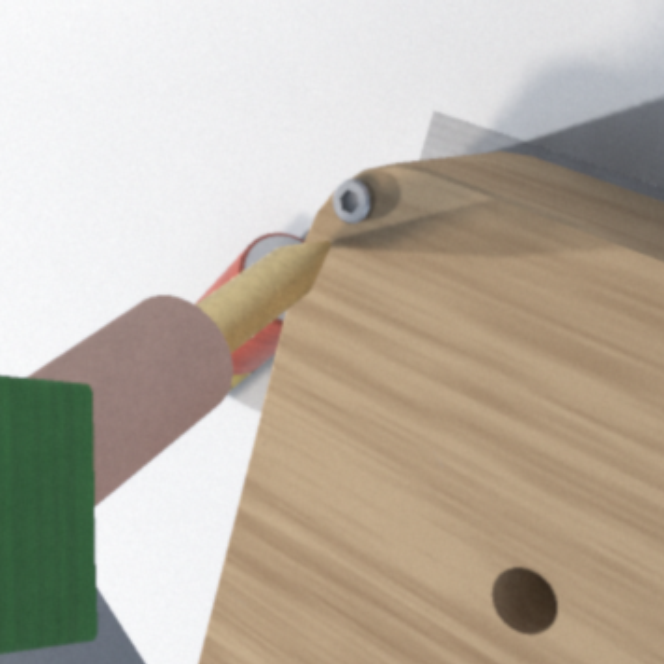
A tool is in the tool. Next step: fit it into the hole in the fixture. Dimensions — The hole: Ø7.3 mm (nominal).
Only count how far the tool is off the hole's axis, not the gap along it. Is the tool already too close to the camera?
No

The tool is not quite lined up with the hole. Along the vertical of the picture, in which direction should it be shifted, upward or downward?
Downward

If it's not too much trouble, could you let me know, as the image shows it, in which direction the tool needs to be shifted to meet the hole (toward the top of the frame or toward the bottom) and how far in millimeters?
Toward the bottom of the frame, 42.4 mm

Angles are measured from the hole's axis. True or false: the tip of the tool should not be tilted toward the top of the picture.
True

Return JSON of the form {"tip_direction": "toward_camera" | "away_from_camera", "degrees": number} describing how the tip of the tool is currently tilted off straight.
{"tip_direction": "away_from_camera", "degrees": 2.2}
